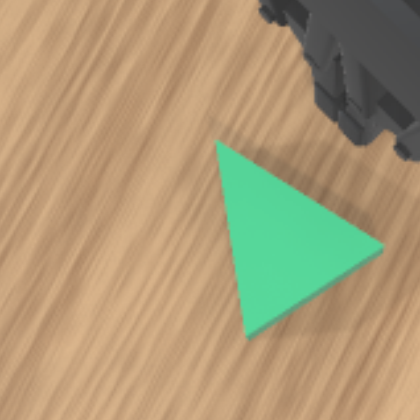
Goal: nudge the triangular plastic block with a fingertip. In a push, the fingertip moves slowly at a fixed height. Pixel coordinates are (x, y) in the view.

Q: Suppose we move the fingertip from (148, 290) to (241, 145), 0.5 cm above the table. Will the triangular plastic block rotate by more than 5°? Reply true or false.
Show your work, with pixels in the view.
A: In the view, it goes mostly up.
The center of mass is at (282, 243).
The push's line passes left of the center of mass.
Pushing up, left of the center of mass, turns it clockwise.
Answer: true
